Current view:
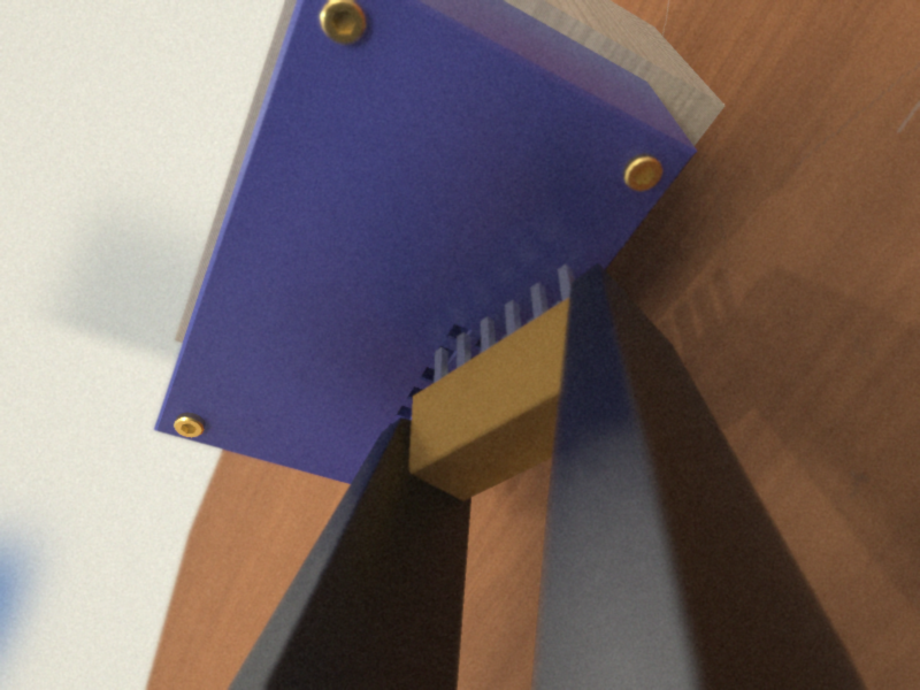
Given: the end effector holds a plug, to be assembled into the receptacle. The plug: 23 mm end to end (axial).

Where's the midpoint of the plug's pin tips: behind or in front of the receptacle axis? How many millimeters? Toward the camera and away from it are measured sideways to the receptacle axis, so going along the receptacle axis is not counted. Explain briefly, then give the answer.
Leading end at [510, 321], receptacle at [438, 389]
Gap along the axis ≈ 2.0 mm
Pushed straight in, it lands at [509, 313]
Its miss has a component of 69.3 px toward the viewer
Scale that way ≈ 4.54 px/mm
Offset = 69.3 / 4.54 = 15.3 mm
=> In front, 15.3 mm
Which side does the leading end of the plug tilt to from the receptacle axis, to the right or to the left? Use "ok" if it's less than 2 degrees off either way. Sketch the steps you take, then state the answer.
Leading end at [510, 321]
20 mm back along its center line: [518, 426]
If it were straight, that would be at [525, 414]
The difference has a component of 7.7 px to the left
At about 7.41 px/mm, that's 7.7 / 7.41 = 1.0 mm
Its rear end leans asin(1.0 / 20) = 3° that way, so its leading end points to the right
=> Right
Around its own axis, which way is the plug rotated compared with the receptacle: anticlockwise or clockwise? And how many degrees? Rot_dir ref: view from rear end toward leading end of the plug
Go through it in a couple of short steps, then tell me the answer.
Across its leading end, its midline runs from [449, 361] to [579, 276]
Matched to the receptacle, that would run from [469, 370] to [558, 263]
So it's rolled about 18° clockwise
=> Clockwise, 18 degrees
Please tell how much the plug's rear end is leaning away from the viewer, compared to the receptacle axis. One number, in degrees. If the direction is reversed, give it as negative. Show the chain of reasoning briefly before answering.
Leading end at [510, 321]
20 mm back along its center line: [518, 426]
If it were straight, that would be at [525, 414]
The difference has a component of 12.5 px away from the viewer
At about 5.08 px/mm, that's 12.5 / 5.08 = 2.5 mm
Its rear end leans asin(2.5 / 20) = 7° that way, so its leading end points toward the viewer
=> 7
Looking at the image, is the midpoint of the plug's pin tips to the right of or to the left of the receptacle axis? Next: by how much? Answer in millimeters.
Right, 12.8 mm
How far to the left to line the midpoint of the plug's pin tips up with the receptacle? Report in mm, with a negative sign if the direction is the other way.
12.8
